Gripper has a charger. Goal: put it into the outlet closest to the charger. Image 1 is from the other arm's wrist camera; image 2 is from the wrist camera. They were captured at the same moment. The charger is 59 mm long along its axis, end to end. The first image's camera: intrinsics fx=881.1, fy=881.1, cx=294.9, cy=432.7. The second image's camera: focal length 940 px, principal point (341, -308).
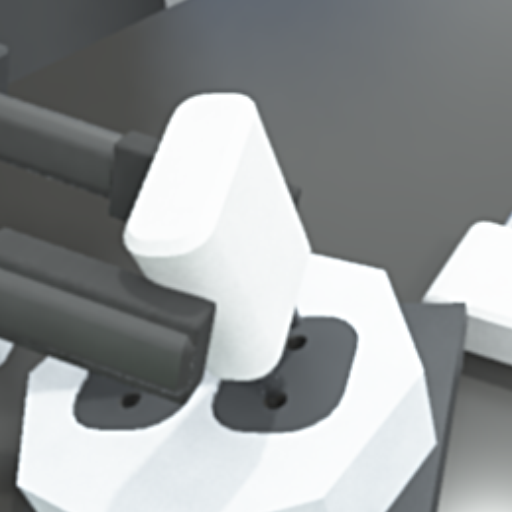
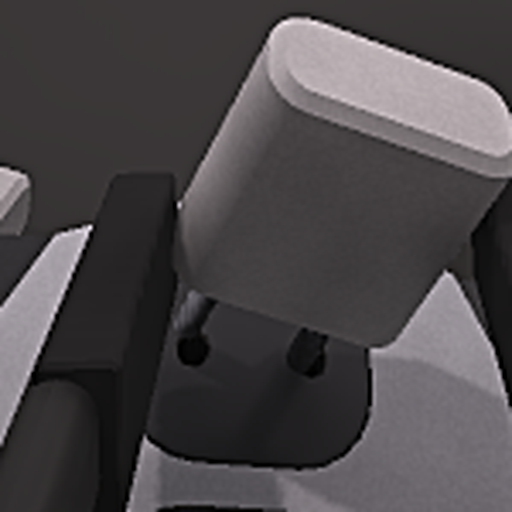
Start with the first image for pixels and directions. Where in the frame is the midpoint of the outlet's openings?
(285, 370)
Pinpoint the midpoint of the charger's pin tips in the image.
(284, 356)
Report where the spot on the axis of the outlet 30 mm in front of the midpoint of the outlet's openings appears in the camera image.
(250, 264)
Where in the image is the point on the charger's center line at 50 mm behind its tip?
(204, 198)
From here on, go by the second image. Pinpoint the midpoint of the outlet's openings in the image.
(252, 353)
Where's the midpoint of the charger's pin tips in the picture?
(242, 343)
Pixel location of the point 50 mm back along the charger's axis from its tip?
(374, 128)
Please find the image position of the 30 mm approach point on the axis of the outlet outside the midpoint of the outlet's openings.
(285, 225)
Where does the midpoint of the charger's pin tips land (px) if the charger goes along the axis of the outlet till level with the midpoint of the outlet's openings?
(239, 354)
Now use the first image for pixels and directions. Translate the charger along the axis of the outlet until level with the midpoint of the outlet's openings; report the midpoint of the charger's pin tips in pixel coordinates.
(286, 364)
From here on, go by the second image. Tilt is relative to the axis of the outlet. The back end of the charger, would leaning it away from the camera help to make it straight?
No
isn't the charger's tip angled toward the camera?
yes
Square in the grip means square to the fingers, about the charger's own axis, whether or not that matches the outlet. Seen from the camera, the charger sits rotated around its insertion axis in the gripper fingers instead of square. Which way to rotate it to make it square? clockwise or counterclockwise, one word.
counterclockwise
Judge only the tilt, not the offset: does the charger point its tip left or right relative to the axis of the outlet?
Left
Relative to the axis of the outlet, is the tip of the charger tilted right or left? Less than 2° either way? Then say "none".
Left
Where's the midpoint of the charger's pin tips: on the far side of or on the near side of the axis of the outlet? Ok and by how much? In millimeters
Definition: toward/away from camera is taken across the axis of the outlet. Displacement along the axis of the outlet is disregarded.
Near side, 0.6 mm
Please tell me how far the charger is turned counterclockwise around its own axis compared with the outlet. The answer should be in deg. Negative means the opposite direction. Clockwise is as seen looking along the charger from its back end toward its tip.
-3
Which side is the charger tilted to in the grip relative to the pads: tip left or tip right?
Left
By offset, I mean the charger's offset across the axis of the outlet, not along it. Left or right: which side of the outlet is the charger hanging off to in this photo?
left
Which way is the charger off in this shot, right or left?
It's off to the left.
